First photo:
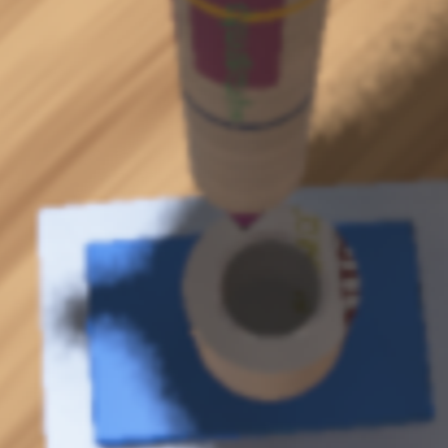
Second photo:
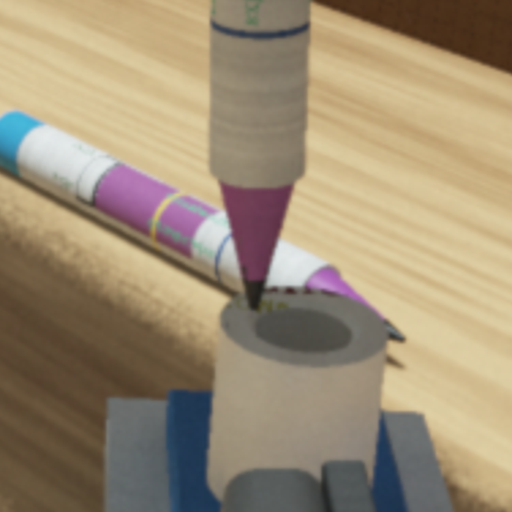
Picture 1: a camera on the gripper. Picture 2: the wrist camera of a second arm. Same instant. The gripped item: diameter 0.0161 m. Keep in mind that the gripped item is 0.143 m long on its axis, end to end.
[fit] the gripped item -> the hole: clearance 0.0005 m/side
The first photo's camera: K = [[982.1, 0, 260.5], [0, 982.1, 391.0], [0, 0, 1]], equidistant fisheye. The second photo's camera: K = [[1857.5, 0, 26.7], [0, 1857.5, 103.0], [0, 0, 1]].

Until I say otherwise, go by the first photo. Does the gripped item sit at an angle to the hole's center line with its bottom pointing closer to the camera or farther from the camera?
Closer

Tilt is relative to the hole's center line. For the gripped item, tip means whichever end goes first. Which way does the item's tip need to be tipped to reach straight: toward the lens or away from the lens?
Away from the lens, by 3°.

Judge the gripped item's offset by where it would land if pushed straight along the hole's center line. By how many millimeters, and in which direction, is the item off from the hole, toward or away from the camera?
9.0 mm away from the camera

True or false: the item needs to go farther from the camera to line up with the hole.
False

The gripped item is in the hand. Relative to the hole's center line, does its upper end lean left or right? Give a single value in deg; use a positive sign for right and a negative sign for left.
1

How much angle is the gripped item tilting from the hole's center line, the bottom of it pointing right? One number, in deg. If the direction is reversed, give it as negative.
-1
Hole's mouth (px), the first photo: (271, 286)
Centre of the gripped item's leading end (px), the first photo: (245, 226)
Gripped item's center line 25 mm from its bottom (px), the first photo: (246, 162)
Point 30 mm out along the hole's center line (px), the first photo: (273, 231)
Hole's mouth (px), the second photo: (303, 324)
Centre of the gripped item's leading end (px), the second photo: (253, 308)
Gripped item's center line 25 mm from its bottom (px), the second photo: (256, 173)
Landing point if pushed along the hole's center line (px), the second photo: (251, 332)
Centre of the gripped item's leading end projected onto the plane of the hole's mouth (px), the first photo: (245, 234)

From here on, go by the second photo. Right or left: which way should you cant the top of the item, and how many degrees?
Right, 3 degrees

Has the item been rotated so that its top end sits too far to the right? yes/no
no

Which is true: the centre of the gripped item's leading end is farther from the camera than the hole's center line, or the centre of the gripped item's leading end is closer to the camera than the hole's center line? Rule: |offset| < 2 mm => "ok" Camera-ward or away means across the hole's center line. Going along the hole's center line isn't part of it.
Closer

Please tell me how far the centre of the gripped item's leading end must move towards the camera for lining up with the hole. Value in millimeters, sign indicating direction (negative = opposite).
-4.8

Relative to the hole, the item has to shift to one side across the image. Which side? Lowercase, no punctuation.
right
